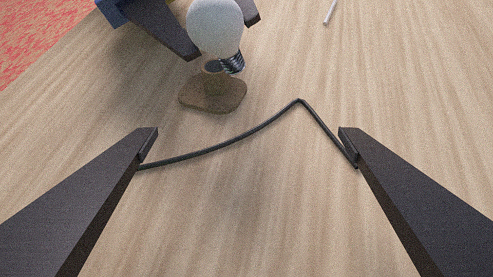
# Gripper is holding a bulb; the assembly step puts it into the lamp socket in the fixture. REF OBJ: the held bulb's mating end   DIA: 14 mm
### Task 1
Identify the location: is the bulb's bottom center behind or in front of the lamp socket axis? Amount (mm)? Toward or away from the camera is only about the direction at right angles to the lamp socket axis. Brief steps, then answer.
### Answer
Bottom at [235, 67], lamp socket at [215, 66]
Gap along the axis ≈ 7.7 mm
Pushed straight in, it lands at [236, 78]
Its miss has a component of 14.3 px toward the viewer
Scale that way ≈ 0.9 px/mm
Offset = 14.3 / 0.9 = 15.9 mm
Answer: 15.9 mm in front
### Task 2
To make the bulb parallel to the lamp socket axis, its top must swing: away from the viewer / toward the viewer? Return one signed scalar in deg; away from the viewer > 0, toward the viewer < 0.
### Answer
+5
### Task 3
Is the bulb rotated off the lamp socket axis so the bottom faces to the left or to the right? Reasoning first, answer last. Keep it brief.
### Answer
Bottom at [235, 67]
30 mm back along its center line: [216, 26]
If it were straight, that would be at [231, 21]
The difference has a component of 15.8 px to the left
At about 1.85 px/mm, that's 15.8 / 1.85 = 8.5 mm
Its top leans asin(8.5 / 30) = 16° that way, so its bottom points to the right
Answer: right
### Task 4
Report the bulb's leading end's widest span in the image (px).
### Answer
22
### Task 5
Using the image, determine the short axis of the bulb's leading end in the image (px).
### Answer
14
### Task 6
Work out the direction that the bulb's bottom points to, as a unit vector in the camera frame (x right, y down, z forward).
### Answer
[0.31, 0.58, 0.75]
